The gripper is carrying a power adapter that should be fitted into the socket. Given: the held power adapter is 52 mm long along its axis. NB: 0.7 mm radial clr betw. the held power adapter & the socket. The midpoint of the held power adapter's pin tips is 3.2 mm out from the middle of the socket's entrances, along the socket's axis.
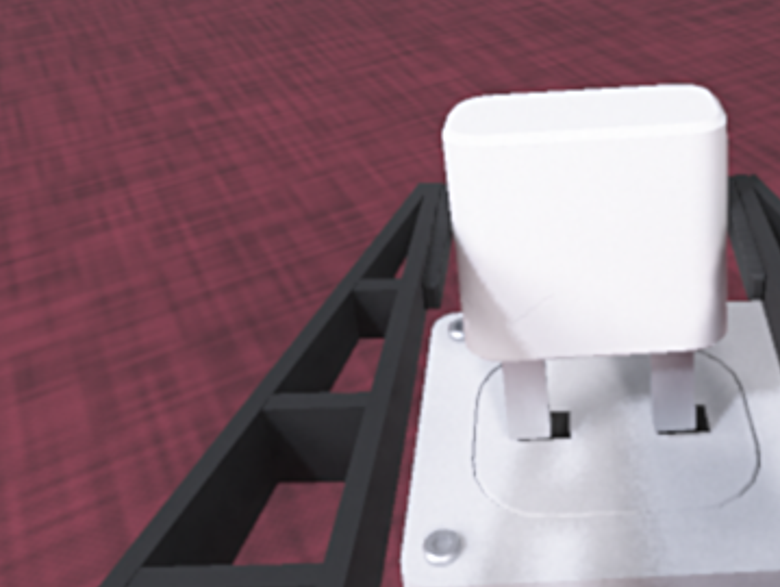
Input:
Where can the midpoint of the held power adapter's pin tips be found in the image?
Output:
(601, 428)
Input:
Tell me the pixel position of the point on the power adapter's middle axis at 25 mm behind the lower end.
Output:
(593, 284)
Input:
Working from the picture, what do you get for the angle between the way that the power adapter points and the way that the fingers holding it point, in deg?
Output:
97
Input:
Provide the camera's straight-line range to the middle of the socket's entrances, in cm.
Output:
15.9 cm
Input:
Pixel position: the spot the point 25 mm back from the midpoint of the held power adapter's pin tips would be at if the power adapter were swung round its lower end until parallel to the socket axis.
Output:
(600, 297)
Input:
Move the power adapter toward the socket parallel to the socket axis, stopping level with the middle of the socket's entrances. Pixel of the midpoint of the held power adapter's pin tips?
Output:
(601, 443)
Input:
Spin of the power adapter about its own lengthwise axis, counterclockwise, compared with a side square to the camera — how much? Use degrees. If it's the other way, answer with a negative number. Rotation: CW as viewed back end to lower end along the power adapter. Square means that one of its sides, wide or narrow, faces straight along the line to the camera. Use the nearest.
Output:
0
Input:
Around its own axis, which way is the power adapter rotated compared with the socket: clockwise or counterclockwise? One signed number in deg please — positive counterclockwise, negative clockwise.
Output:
-1
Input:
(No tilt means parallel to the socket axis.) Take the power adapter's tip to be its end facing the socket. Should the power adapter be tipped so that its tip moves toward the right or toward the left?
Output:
Its tip should move toward the left.
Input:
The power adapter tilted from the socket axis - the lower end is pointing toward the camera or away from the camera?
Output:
Toward
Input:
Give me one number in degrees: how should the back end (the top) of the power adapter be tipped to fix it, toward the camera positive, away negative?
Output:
+8°
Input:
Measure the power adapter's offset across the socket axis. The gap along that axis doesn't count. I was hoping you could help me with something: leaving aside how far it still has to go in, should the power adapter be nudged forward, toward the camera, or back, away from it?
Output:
back
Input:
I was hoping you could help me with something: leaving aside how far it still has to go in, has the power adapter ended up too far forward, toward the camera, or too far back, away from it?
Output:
forward
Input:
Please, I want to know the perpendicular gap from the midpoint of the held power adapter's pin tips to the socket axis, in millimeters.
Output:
4.8
